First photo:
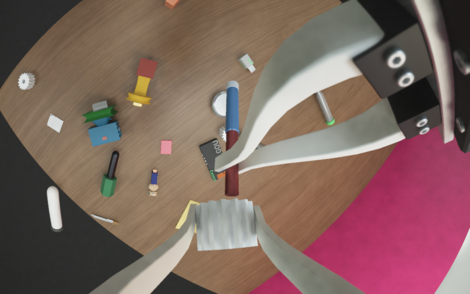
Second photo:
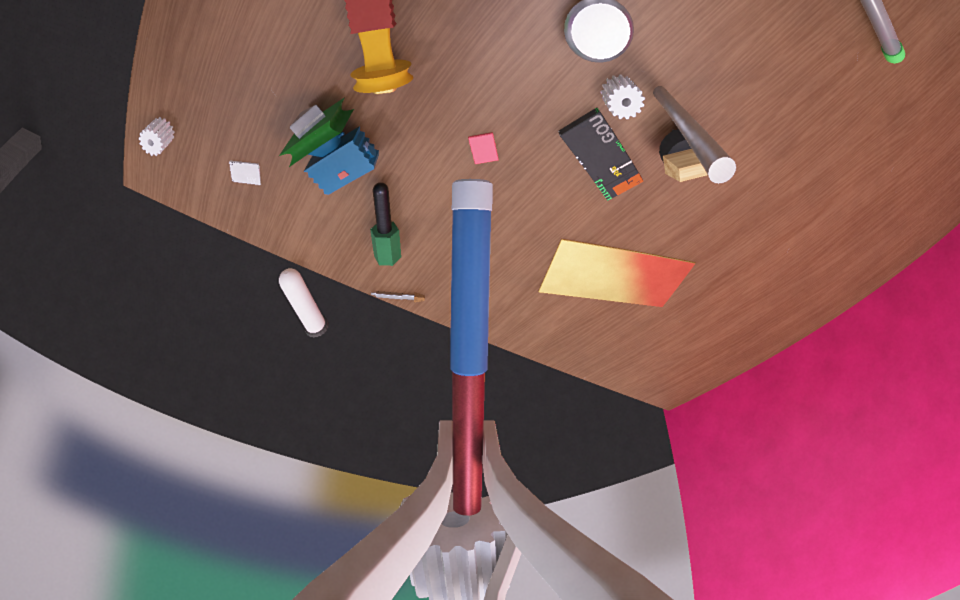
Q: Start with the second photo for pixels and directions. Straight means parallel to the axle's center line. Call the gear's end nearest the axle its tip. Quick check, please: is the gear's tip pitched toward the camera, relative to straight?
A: No
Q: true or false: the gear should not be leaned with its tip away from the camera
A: true
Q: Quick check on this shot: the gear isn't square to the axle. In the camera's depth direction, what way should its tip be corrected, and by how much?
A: Toward the camera, 3°
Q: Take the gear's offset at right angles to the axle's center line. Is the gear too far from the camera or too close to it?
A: Too far from the camera, by 2 mm.
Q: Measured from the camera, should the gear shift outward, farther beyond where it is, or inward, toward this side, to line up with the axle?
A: Inward
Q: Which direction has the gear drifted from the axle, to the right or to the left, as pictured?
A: It has drifted to the left.
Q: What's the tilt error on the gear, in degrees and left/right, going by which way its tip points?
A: 5° left
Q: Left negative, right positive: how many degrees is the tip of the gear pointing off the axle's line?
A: -5°
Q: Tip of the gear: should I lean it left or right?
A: Right.
